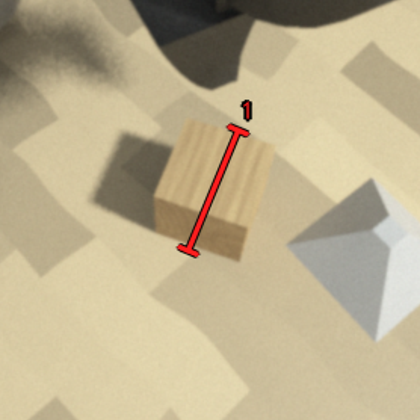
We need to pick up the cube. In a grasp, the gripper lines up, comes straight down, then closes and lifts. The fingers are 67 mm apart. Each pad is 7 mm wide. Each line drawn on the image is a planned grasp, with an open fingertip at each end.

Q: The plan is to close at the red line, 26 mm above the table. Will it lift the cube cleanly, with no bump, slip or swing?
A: Yes
